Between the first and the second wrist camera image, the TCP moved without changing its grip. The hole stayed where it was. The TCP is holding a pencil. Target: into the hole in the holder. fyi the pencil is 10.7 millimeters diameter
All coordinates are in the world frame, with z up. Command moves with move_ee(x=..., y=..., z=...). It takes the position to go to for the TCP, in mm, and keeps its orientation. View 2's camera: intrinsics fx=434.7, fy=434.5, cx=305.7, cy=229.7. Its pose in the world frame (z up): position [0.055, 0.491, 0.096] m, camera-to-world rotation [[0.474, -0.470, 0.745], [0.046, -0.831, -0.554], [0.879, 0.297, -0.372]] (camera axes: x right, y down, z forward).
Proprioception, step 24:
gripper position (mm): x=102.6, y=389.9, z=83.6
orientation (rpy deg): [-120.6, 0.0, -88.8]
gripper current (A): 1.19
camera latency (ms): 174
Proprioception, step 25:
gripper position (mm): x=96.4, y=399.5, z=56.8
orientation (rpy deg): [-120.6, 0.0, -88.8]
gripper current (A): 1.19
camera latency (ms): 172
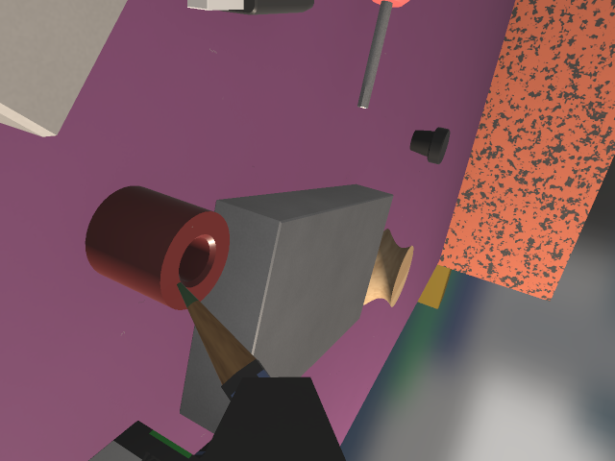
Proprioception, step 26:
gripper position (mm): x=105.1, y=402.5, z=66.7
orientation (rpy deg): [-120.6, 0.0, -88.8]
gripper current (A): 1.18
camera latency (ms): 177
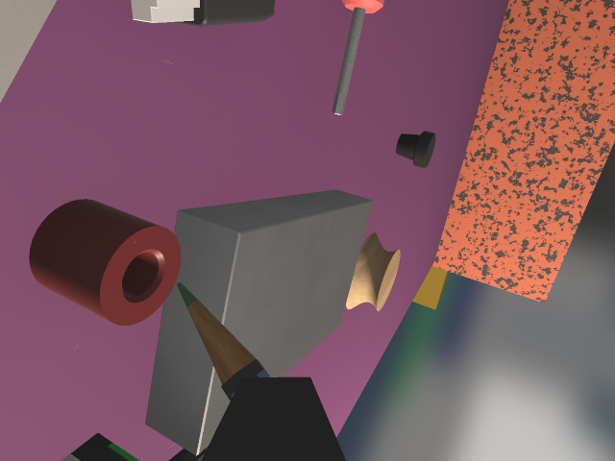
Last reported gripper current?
1.18 A

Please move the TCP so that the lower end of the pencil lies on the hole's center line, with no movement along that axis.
move_ee(x=104.1, y=401.0, z=66.7)

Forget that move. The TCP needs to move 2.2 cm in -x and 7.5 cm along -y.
move_ee(x=83.1, y=327.5, z=66.7)
